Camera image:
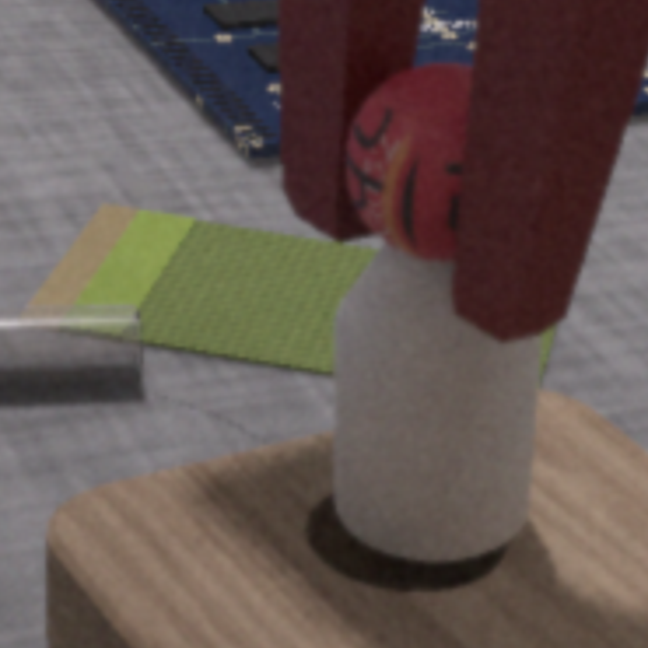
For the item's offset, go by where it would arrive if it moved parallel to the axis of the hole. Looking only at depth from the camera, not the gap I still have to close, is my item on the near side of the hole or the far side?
It's on the far side.
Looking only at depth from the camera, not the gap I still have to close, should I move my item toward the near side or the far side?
Toward the near side.
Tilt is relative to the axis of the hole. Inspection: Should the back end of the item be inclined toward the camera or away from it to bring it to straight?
The back end should be inclined 6° away from the camera.
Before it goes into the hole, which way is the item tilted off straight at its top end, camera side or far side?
Camera side
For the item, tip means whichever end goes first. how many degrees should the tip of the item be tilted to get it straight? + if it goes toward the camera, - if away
+6°
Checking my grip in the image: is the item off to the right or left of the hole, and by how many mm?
Right, 2 mm
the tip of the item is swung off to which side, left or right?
right
